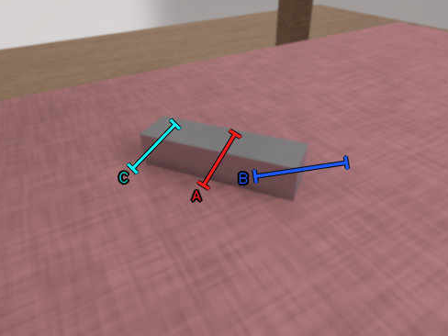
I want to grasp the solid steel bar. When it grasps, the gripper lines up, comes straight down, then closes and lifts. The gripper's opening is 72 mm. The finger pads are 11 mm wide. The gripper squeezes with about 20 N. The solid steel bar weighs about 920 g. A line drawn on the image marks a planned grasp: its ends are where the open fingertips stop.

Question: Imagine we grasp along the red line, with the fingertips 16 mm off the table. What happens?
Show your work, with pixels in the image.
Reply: Open fingertips: (203, 185) and (235, 133)
Way in: clear.
The fingers overlap it by 13 mm from their tips.
Width at the pads: 33 mm
Once gripped, the pads press on it head-on.
Weight: about 920 g
Center of mass: (221, 154), 2 mm horizontally from the middle of where it's gripped
The pads can hold that.
Answer: It's held firmly, and lifts cleanly.
